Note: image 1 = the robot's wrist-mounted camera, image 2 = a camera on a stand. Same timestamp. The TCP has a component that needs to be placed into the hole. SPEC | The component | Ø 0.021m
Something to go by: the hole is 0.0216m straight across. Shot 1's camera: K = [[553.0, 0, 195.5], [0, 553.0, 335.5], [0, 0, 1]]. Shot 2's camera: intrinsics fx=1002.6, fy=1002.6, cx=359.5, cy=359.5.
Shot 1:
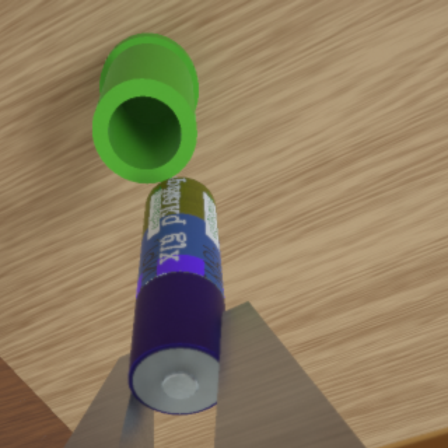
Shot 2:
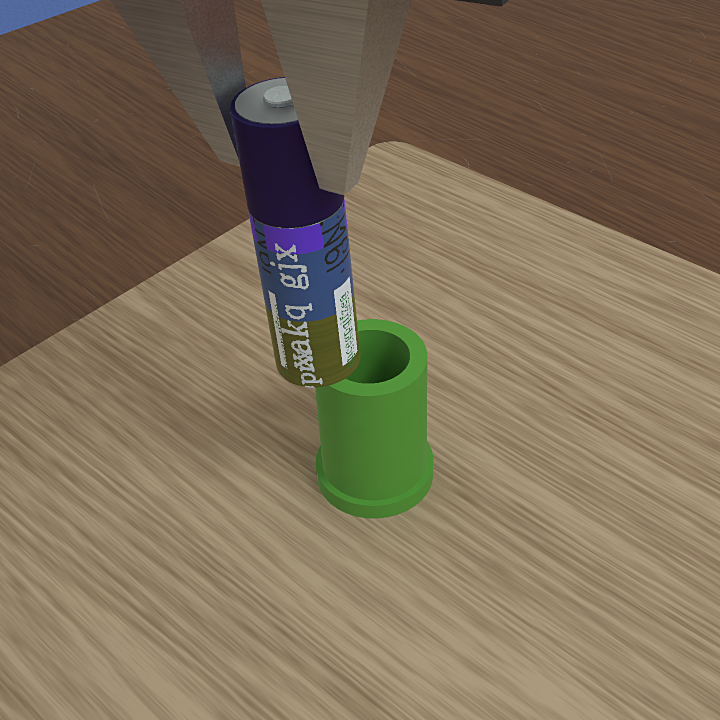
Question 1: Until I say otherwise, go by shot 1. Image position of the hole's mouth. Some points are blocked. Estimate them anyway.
(144, 134)
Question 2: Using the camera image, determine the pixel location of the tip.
(180, 209)
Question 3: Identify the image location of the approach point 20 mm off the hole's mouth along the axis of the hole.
(142, 161)
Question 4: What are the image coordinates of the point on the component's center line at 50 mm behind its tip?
(180, 318)
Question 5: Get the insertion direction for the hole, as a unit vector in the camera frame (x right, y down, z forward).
[-0.03, -0.64, 0.77]
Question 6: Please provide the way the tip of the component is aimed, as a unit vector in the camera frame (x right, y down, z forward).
[-0.02, -0.67, 0.74]
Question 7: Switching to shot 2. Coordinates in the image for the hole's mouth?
(369, 355)
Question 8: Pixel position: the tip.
(318, 359)
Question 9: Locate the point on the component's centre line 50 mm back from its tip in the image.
(293, 185)
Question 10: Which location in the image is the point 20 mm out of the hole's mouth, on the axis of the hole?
(367, 297)
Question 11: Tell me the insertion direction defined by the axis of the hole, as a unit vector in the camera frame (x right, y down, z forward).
[0.04, 0.74, 0.67]
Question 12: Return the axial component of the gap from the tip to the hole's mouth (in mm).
14 mm
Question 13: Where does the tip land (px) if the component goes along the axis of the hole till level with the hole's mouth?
(321, 398)
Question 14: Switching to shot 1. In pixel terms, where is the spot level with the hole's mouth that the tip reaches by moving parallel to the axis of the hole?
(180, 189)
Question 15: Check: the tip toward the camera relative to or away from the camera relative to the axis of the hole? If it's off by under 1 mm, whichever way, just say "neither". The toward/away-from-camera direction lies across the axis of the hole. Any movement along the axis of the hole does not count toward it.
Away
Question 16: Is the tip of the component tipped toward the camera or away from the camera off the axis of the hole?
Toward
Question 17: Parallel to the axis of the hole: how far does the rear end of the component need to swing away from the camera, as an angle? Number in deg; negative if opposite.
-2.0
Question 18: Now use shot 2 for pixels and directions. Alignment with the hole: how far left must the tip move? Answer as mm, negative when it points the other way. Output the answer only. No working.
-13
